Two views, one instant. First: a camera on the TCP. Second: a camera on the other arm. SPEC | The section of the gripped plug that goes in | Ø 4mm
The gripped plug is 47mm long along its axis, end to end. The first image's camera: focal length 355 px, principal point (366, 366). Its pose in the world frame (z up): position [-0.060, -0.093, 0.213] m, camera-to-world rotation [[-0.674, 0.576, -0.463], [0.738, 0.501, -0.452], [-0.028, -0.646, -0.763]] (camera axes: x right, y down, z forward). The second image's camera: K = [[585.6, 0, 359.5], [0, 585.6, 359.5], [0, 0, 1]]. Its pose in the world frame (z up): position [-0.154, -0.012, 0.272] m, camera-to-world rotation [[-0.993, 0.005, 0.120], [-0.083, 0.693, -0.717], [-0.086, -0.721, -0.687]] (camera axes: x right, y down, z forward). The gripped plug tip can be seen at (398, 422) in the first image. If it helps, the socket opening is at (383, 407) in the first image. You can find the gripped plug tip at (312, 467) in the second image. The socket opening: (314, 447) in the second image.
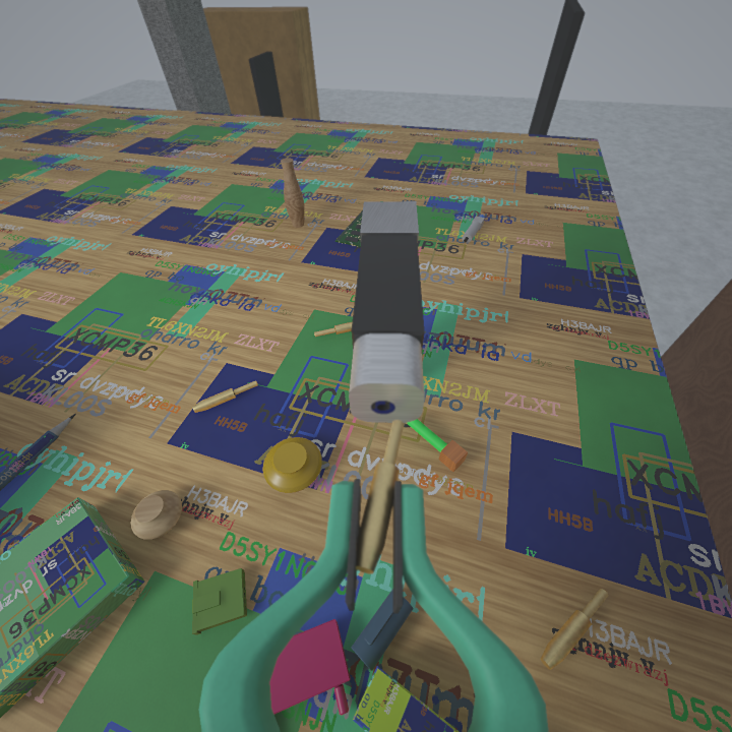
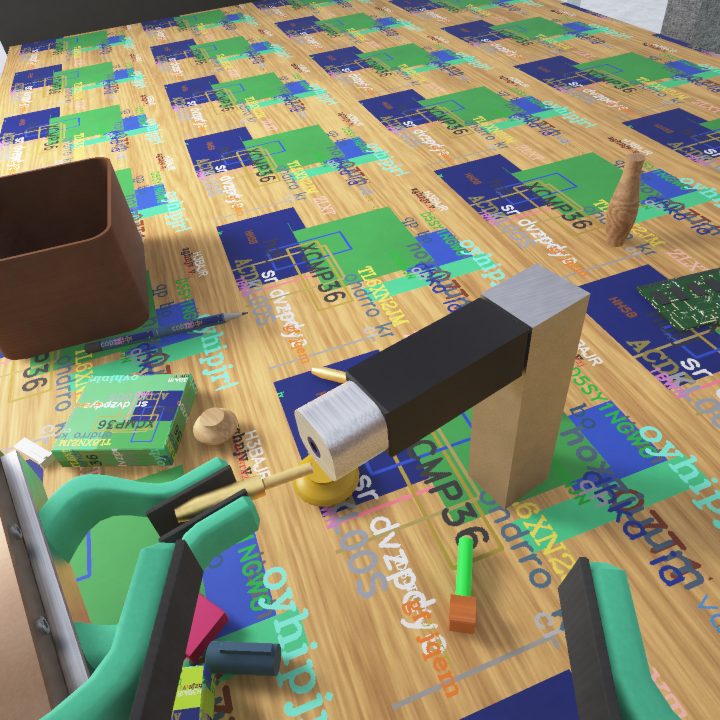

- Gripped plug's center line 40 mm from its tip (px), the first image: (370, 542)
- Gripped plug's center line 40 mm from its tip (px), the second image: (197, 507)
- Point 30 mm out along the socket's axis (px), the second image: (237, 491)
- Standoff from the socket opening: 4.3 mm
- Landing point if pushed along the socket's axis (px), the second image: (323, 460)
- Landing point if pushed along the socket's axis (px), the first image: (398, 411)
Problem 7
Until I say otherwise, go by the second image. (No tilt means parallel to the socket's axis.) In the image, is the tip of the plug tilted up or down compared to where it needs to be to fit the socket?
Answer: down
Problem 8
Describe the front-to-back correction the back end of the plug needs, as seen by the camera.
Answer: Leaning toward the camera
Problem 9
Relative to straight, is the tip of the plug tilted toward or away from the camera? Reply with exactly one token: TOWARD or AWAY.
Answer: TOWARD
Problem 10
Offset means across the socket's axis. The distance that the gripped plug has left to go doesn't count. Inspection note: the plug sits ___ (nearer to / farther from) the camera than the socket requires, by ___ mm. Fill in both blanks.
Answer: Nearer to, 1.2 mm
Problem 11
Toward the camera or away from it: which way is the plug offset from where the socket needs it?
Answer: Toward
